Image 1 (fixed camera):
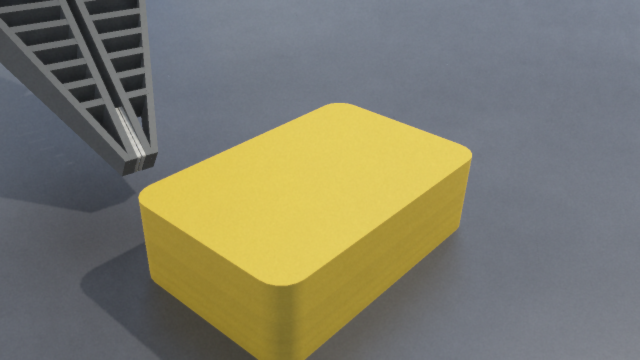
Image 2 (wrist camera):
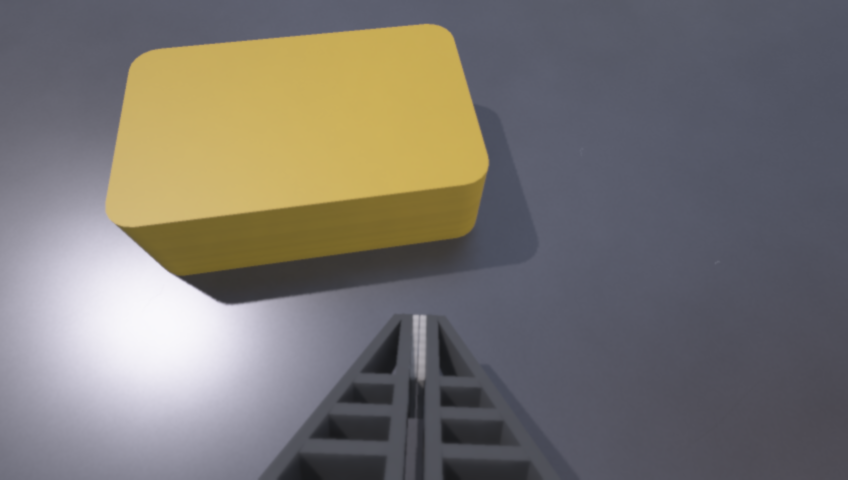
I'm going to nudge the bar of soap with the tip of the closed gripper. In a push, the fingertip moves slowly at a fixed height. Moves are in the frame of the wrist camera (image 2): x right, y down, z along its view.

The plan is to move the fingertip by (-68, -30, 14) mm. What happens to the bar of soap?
It slides, and turns clockwise by about 15° (seen from above).
